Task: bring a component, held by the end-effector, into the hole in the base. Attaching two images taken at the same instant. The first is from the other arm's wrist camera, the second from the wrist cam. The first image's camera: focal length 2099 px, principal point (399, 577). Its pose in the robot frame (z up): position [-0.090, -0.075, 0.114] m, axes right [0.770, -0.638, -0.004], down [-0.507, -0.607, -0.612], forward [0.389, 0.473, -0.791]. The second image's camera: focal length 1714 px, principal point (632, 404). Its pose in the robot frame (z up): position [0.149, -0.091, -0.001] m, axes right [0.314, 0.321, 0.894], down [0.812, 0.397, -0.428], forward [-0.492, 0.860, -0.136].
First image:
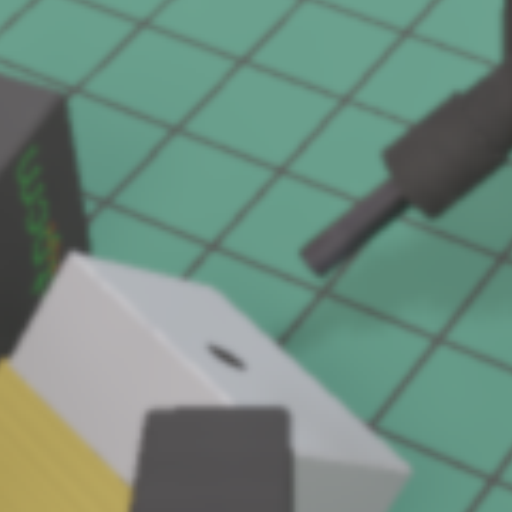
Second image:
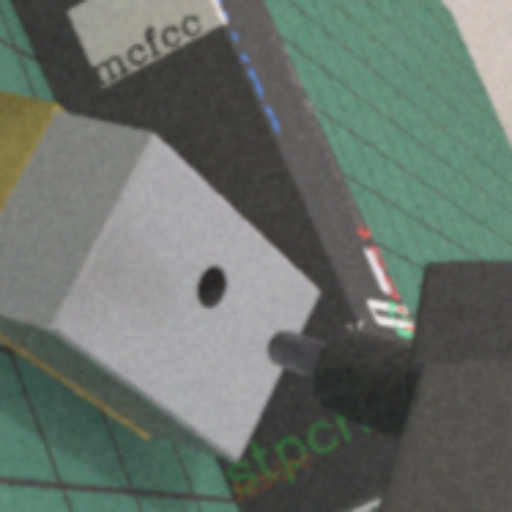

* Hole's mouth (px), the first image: (226, 356)
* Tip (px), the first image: (310, 263)
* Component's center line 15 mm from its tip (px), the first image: (403, 189)
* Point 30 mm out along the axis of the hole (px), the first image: (350, 148)
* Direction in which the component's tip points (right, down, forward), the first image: [-0.76, 0.55, 0.34]
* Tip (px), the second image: (282, 347)
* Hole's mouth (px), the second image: (212, 287)
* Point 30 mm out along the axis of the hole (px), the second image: (397, 337)
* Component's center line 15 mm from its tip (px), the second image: (347, 371)
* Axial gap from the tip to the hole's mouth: 14.6 mm
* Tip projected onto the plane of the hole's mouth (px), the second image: (195, 322)
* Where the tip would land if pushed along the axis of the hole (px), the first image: (251, 361)
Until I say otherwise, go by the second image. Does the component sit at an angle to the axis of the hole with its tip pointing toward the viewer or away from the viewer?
Away
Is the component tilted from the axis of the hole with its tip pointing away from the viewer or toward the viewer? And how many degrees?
20° away
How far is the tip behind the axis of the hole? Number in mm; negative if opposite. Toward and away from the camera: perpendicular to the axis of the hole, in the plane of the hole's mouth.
-1.3
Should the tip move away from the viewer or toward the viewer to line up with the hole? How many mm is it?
1.3 mm away
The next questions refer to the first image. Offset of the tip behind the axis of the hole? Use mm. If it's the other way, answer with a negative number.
4.3
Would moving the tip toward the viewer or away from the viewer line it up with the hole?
Toward
